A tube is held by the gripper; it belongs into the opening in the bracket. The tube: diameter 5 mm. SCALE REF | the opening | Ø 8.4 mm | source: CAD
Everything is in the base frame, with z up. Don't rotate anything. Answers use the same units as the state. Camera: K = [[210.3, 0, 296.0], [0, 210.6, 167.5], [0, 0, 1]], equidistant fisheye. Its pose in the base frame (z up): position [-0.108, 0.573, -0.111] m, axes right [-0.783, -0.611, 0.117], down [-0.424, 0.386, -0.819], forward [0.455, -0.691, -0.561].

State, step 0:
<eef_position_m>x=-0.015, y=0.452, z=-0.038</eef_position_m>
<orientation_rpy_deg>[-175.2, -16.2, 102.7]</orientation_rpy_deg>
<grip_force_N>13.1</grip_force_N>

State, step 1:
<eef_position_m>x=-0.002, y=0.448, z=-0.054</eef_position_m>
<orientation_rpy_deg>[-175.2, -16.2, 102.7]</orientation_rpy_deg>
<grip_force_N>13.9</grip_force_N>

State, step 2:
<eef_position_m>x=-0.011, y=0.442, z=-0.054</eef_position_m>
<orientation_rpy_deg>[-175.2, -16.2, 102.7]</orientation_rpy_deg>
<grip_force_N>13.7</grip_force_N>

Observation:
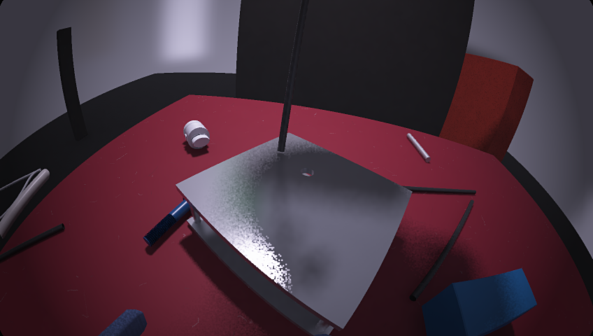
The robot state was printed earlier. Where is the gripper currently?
x=-0.011, y=0.442, z=-0.054
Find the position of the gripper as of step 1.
x=-0.002, y=0.448, z=-0.054
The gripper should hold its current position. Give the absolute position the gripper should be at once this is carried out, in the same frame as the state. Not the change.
x=-0.011, y=0.442, z=-0.054
